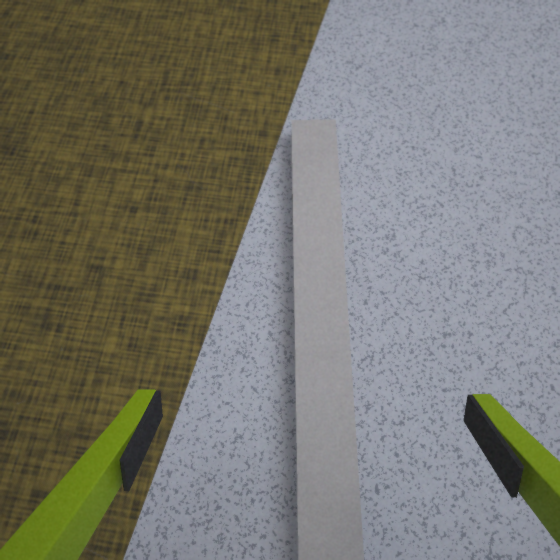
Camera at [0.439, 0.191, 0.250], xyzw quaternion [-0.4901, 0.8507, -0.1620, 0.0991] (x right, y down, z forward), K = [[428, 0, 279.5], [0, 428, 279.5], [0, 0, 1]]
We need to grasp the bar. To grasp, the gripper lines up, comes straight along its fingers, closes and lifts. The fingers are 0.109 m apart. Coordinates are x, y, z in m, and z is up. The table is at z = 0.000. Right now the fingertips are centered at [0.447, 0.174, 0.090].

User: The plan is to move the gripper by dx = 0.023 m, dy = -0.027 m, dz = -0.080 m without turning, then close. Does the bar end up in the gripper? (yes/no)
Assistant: yes
